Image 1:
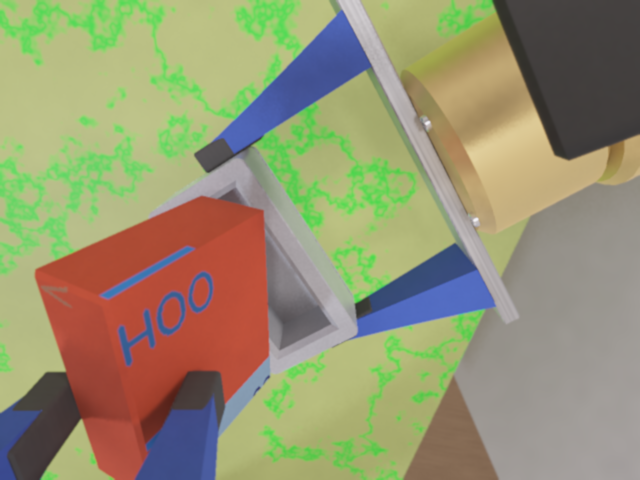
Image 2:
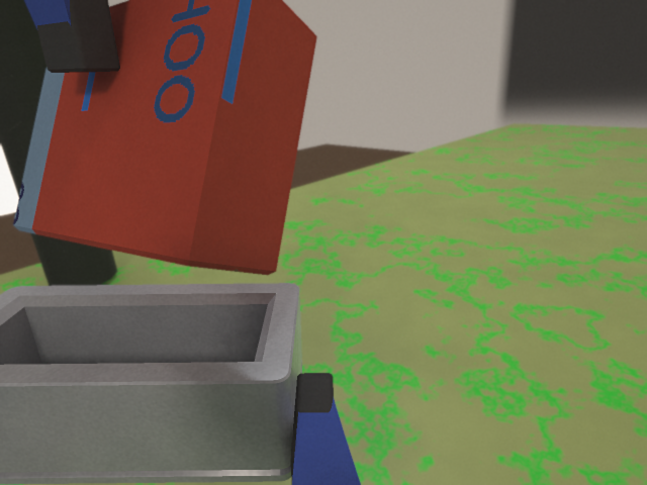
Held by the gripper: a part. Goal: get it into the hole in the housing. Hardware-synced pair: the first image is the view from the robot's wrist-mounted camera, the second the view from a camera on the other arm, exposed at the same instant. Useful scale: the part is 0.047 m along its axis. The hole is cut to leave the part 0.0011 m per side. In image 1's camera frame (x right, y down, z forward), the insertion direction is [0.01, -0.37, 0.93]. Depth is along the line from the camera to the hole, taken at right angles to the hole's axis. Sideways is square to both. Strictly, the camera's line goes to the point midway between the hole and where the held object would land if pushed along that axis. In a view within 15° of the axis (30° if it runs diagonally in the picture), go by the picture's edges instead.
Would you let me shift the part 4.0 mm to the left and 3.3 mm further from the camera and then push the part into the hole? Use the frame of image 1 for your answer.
No. That move goes the wrong way. Tilt the part's back end 23.3° to the right and 14.0° nearer to the camera, pivoting on its leading end. Roll it 33.9° anticlockwise, as seen from its back end. Move the part 4.0 mm to the right and 3.3 mm further from the camera. Then push it straight in.

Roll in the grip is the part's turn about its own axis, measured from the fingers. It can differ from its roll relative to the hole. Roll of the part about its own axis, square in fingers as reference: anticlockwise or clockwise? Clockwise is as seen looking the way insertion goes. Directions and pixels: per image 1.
clockwise

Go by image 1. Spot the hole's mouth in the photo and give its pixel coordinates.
[258, 278]

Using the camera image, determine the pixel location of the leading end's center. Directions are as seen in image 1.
[240, 290]

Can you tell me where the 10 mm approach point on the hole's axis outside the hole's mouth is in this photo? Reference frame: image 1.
[253, 292]

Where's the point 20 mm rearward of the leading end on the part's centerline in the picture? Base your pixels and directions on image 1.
[193, 328]

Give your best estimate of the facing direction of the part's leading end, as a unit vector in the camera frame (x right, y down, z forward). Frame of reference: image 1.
[0.46, -0.39, 0.80]

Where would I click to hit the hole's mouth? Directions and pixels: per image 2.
[124, 324]

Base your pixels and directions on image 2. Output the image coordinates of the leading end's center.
[133, 251]

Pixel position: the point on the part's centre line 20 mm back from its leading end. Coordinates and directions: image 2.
[152, 154]

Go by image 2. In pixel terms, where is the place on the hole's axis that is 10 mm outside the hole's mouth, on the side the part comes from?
[115, 282]

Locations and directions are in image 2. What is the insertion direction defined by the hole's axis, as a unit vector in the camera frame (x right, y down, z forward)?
[0.01, 0.93, 0.37]

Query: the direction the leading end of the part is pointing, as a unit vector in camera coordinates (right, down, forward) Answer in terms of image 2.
[-0.17, 0.98, -0.06]

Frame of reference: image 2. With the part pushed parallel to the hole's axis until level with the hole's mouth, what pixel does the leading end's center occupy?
[147, 324]

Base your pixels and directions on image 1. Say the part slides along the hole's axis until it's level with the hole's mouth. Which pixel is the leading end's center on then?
[250, 266]

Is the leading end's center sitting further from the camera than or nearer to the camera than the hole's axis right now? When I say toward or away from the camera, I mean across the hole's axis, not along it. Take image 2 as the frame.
nearer
